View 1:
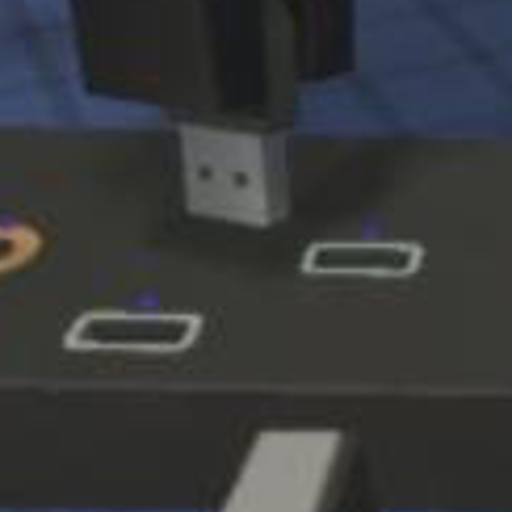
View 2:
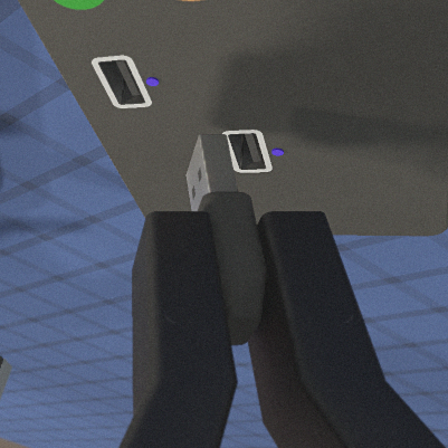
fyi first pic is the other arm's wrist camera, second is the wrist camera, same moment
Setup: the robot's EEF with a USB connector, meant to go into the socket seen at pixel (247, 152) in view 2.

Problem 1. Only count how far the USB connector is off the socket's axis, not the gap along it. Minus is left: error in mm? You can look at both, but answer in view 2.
-7.0 mm

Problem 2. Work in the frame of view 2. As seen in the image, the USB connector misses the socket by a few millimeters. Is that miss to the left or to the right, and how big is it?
To the left, 7.0 mm

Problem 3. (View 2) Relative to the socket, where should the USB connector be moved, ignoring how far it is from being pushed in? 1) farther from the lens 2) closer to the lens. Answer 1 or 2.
1

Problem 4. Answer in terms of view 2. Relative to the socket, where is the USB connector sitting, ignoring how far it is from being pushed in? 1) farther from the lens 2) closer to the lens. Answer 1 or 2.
2

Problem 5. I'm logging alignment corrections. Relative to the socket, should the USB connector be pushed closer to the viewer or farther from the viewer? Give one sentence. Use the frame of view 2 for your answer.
It should be pushed farther from the viewer.

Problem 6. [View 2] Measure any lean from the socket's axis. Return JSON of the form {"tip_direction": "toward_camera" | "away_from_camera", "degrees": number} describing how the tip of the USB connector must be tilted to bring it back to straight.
{"tip_direction": "toward_camera", "degrees": 3}

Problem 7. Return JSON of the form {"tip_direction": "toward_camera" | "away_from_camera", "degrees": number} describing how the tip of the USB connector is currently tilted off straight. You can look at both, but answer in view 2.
{"tip_direction": "away_from_camera", "degrees": 3}

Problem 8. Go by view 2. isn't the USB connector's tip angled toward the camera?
no

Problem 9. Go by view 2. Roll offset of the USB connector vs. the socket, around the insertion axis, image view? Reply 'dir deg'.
cw 23

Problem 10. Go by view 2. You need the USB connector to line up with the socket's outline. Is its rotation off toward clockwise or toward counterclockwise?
It's off toward clockwise.

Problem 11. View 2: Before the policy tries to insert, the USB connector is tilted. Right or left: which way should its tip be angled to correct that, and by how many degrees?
Right, 13 degrees

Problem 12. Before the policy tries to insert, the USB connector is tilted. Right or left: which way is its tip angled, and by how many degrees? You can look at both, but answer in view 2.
Left, 13 degrees
